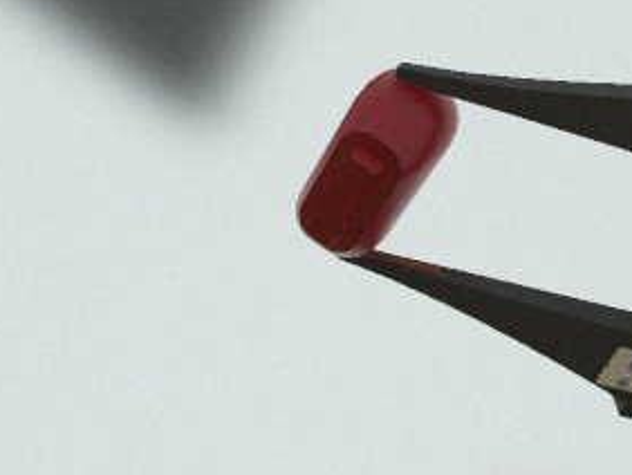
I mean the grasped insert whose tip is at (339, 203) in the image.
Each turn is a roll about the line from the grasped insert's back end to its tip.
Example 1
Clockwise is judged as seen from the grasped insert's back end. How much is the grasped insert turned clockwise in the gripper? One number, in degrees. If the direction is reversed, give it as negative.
-13
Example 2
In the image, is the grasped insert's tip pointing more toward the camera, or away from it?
Toward
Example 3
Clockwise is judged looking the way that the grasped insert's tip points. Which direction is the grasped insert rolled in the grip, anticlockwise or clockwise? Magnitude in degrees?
Anticlockwise, 13°
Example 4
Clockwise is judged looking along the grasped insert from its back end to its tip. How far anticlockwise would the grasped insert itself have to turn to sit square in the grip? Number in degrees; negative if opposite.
-13
